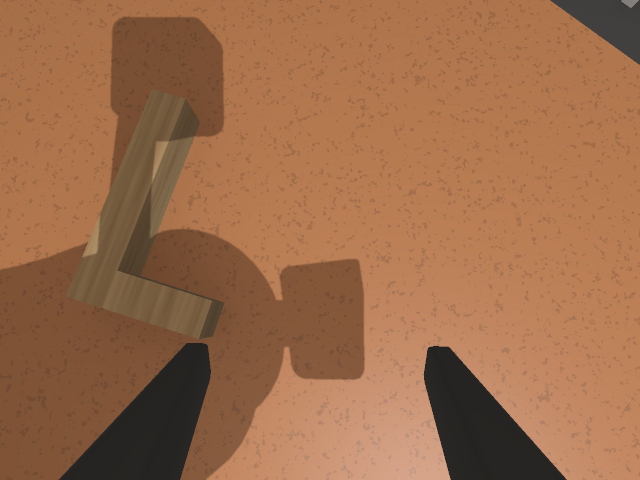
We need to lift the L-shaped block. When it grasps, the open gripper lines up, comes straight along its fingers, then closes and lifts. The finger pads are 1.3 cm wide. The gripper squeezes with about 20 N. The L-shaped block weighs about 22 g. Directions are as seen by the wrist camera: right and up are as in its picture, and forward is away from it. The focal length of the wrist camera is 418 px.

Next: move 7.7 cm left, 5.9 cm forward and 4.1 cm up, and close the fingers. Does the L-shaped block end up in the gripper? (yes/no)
yes

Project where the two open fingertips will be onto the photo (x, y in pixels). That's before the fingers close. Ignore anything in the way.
[60, 217] and [201, 219]

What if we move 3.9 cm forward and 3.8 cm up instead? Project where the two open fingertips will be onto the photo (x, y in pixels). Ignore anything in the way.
[238, 224] and [398, 226]

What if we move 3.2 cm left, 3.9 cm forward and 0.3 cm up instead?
[148, 320] and [309, 322]

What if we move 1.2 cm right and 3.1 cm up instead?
[255, 242] and [471, 245]

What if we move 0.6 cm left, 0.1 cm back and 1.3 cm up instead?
[186, 311] and [403, 314]
